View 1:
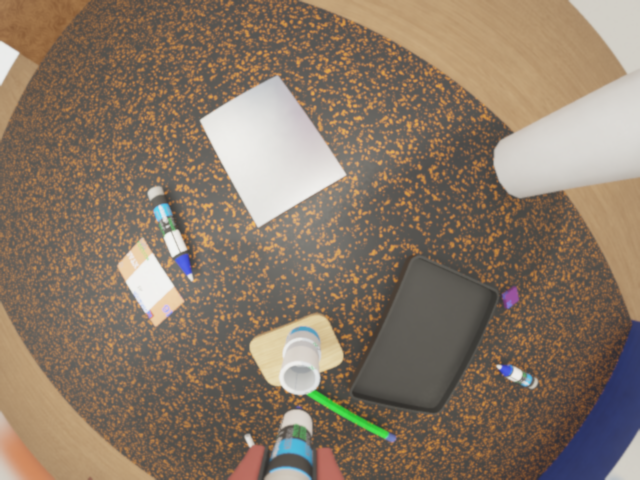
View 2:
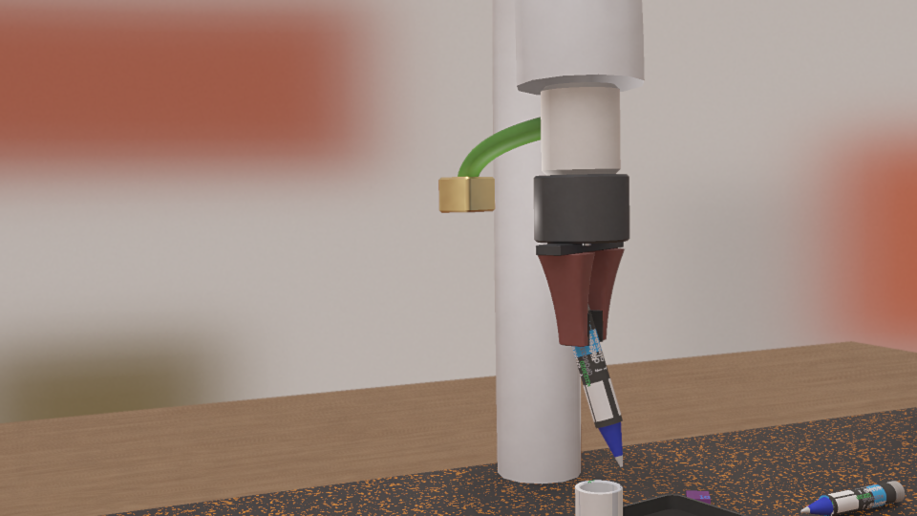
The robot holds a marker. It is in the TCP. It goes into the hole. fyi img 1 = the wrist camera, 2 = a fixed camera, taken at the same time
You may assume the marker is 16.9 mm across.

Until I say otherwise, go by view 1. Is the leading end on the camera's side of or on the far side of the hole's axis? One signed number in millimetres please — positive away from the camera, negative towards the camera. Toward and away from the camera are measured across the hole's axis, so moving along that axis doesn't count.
15.2
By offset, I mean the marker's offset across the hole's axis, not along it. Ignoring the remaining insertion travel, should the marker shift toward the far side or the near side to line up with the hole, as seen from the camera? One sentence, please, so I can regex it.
It should shift toward the near side.
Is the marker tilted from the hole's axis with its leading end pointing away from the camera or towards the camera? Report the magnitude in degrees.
away, 18 degrees
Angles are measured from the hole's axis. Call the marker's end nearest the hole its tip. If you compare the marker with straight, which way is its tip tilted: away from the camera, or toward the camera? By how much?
Away from the camera, 18 degrees
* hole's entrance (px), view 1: (299, 378)
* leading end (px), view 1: (299, 407)
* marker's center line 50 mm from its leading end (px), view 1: (294, 436)
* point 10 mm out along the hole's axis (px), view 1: (298, 386)
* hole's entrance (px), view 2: (598, 486)
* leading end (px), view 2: (621, 466)
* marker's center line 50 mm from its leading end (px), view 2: (597, 385)
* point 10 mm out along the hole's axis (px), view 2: (598, 470)
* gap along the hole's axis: 14.4 mm
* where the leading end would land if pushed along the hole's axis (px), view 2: (621, 490)
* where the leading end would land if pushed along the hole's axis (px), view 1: (300, 395)
